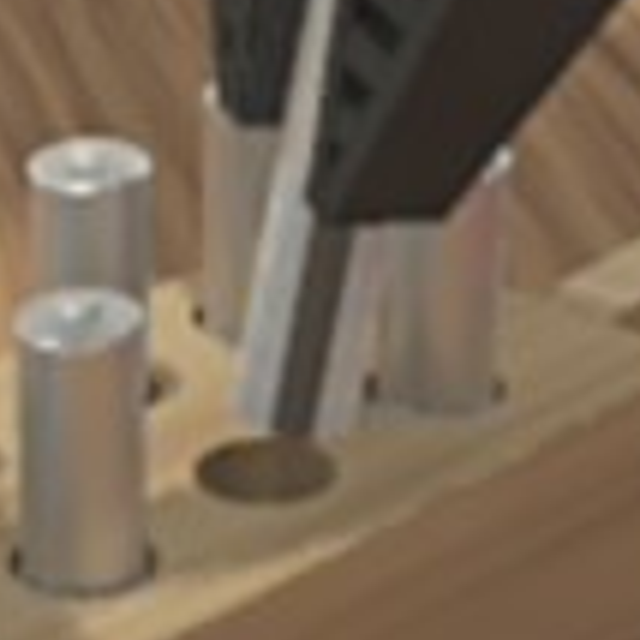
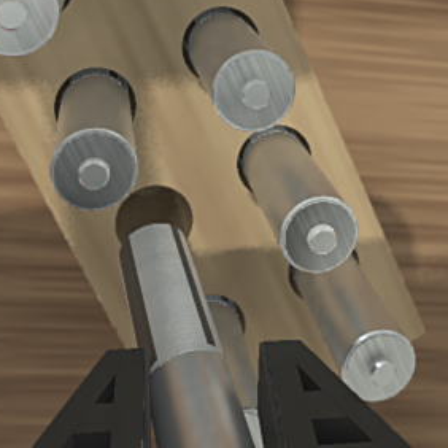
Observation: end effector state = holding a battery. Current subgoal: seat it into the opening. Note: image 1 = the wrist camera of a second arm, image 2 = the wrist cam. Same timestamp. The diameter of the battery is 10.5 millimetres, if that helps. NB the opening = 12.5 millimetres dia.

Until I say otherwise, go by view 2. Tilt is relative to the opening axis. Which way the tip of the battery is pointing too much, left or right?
It points too much to the left.
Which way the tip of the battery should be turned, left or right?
It should be turned to the right.
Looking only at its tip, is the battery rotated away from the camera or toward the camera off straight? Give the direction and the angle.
Toward the camera, 14.4°
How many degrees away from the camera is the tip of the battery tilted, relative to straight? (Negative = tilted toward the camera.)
-14.4°
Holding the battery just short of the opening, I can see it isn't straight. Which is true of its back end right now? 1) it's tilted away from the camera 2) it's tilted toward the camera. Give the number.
1
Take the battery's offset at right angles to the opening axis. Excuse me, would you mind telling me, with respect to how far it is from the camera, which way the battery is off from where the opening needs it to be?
Too far from the camera
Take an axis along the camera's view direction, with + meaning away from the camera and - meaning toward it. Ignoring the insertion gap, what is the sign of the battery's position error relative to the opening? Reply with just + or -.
+
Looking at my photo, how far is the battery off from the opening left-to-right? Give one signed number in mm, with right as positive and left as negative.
-0.9 mm
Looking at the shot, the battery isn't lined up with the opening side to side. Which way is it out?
Left
